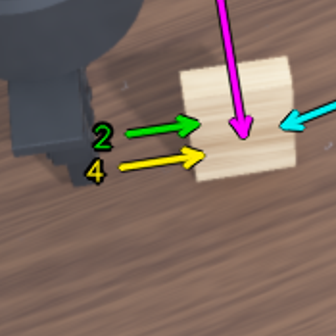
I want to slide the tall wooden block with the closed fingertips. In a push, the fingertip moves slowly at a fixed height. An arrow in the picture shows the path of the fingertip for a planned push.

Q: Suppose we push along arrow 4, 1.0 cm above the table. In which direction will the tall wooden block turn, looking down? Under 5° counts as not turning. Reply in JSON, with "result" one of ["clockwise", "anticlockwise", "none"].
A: {"result": "none"}

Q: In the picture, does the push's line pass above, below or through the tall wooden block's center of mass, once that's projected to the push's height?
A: Through it

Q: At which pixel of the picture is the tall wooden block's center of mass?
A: [240, 121]

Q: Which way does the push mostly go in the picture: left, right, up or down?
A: right

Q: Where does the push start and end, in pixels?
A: From [121, 167] to [200, 155]
